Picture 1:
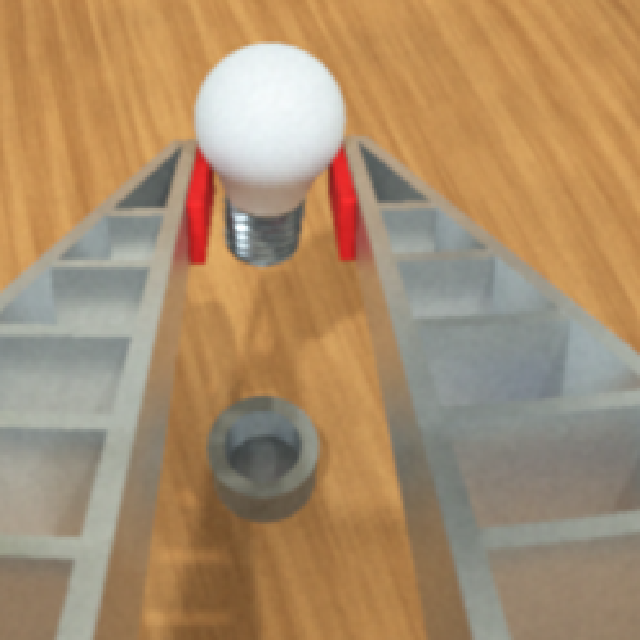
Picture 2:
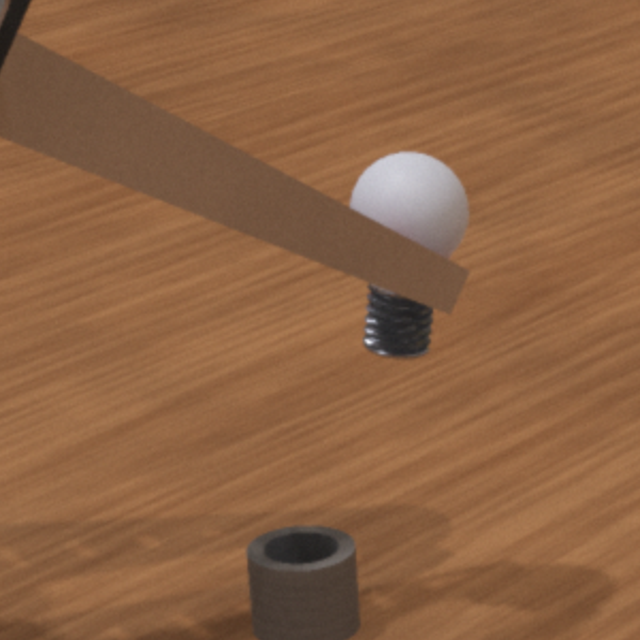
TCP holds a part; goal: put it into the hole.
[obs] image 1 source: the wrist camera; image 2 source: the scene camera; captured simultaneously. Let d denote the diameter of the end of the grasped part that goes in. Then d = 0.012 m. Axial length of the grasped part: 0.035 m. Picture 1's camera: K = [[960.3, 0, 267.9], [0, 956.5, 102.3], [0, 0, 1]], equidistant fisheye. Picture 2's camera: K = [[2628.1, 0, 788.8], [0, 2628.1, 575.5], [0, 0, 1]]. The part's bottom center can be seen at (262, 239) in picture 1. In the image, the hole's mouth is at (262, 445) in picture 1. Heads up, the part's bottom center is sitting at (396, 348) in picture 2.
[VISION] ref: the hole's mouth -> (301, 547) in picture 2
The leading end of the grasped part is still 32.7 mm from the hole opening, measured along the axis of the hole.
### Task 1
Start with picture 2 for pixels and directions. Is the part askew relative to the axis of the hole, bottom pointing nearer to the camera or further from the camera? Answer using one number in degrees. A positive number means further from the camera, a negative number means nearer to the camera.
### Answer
0
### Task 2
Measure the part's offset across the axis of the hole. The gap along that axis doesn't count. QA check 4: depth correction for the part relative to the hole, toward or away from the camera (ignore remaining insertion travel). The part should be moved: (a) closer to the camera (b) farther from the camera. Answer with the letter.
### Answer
a
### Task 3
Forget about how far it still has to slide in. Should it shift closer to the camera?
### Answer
Yes
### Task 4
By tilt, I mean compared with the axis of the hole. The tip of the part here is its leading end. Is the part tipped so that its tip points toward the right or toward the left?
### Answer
Its tip points toward the left.
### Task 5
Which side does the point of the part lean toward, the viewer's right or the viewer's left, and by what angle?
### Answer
The viewer's left, 8°
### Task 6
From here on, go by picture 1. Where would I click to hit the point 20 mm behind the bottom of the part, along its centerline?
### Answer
(268, 145)
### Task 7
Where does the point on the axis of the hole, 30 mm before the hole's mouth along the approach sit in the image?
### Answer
(258, 371)
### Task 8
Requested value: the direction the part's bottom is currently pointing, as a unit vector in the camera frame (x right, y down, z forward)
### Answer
[-0.05, 0.75, 0.66]
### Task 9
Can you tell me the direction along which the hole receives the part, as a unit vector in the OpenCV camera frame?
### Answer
[0.02, 0.66, 0.75]
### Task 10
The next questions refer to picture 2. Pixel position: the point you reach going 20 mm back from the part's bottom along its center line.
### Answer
(406, 239)
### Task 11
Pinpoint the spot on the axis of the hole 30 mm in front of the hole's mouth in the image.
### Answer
(290, 389)
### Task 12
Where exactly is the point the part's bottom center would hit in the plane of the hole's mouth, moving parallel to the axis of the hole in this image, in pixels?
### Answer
(404, 518)
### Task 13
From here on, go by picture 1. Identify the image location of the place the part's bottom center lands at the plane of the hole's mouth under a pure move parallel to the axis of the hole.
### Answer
(266, 337)
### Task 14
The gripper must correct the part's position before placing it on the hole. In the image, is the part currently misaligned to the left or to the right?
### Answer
To the right
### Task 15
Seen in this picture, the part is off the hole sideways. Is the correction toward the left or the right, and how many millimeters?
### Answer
Toward the left, 1.5 mm
